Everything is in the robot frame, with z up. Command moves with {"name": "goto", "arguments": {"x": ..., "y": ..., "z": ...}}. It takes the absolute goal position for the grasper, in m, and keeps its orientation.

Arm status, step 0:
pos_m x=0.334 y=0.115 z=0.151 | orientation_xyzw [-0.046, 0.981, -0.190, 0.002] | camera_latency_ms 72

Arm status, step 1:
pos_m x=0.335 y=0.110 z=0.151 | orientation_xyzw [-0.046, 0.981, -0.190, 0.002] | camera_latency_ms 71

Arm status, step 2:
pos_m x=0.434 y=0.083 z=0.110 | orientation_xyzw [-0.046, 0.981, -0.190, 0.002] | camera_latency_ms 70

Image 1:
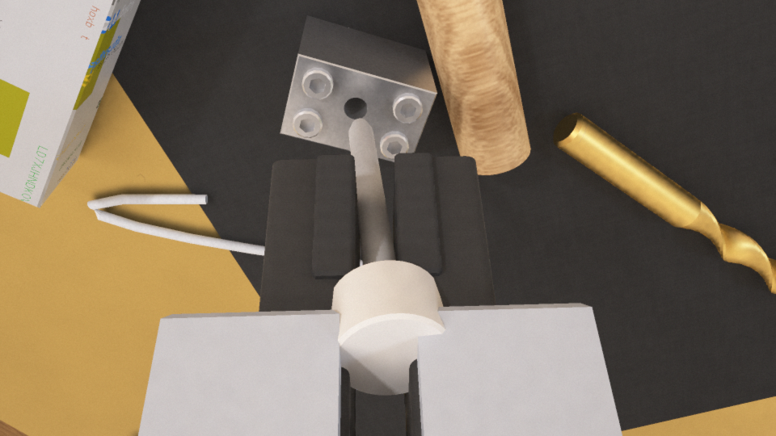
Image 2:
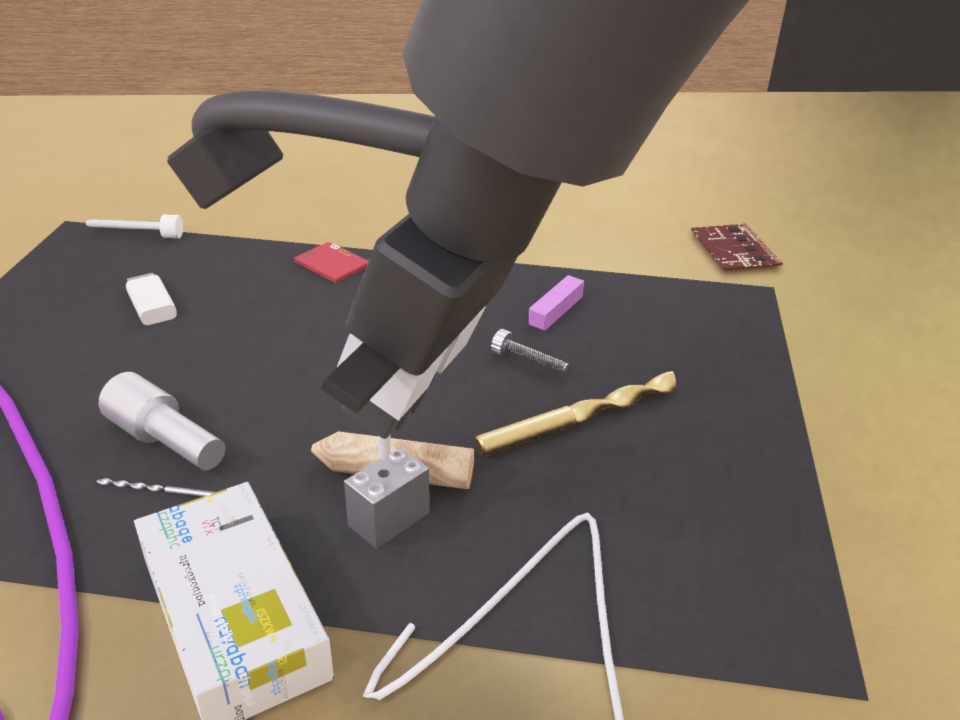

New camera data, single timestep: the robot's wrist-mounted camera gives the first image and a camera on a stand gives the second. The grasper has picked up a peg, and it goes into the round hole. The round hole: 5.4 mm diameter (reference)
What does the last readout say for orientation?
[-0.046, 0.981, -0.190, 0.002]

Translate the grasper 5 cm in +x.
{"name": "goto", "arguments": {"x": 0.484, "y": 0.083, "z": 0.110}}

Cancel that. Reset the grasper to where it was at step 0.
{"name": "goto", "arguments": {"x": 0.334, "y": 0.115, "z": 0.151}}
